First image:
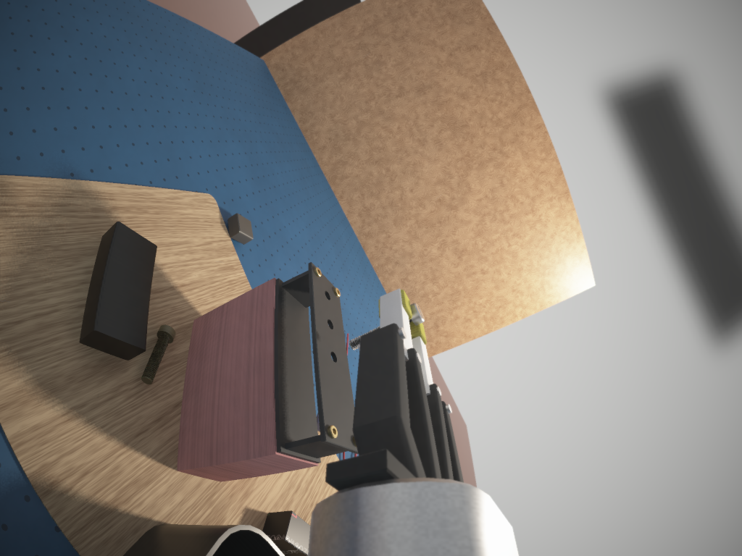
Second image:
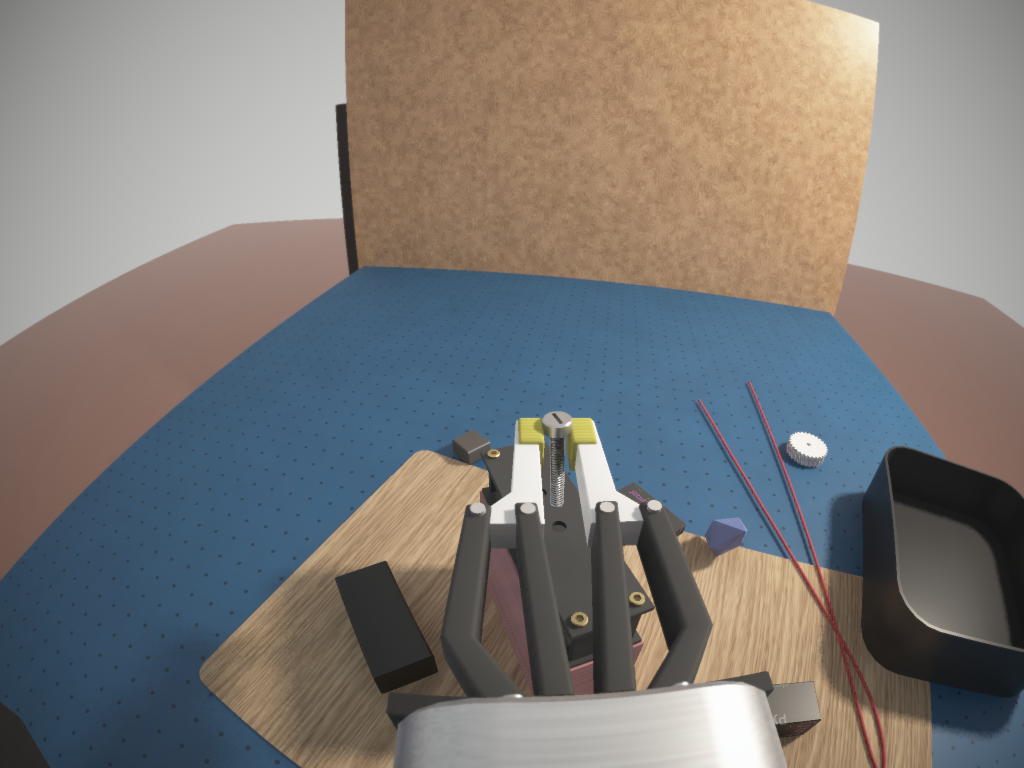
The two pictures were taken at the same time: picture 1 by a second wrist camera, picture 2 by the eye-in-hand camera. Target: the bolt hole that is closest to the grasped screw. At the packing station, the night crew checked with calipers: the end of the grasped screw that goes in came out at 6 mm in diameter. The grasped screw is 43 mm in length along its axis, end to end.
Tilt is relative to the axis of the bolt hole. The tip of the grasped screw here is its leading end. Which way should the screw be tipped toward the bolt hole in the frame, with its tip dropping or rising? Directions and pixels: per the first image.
rising
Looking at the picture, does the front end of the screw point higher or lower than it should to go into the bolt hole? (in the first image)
lower
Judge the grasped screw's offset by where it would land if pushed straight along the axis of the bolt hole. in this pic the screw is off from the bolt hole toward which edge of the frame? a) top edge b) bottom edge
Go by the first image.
a
